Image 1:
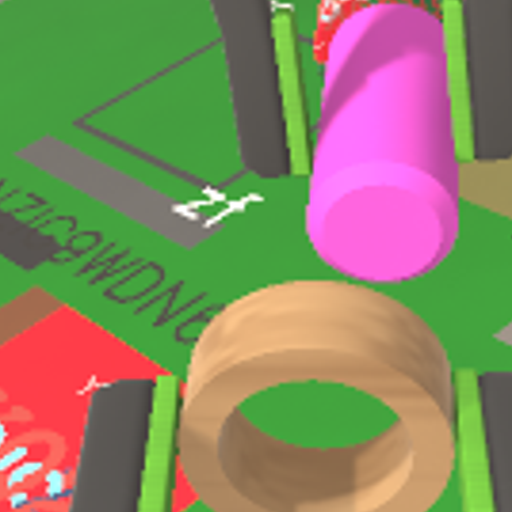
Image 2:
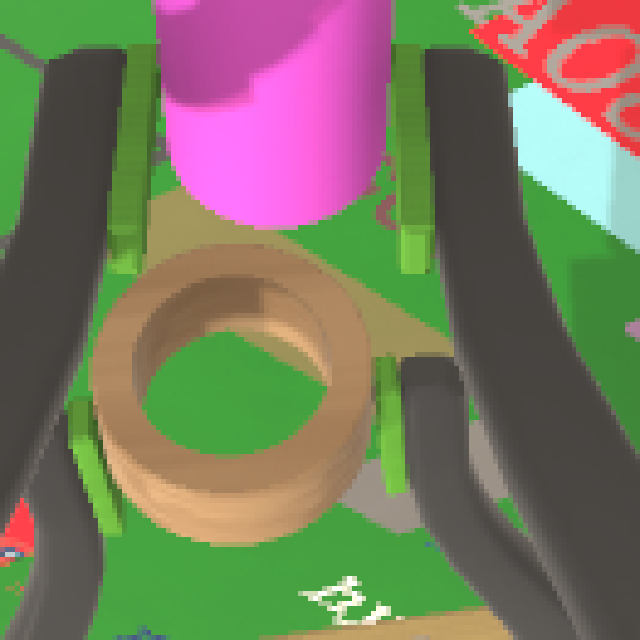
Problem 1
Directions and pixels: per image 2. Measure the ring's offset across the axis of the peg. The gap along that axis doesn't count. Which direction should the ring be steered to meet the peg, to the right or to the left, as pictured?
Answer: It should be steered to the right.
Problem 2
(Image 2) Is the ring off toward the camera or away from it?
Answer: toward
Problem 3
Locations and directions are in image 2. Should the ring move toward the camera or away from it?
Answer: away
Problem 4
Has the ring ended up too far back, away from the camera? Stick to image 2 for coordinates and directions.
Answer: No
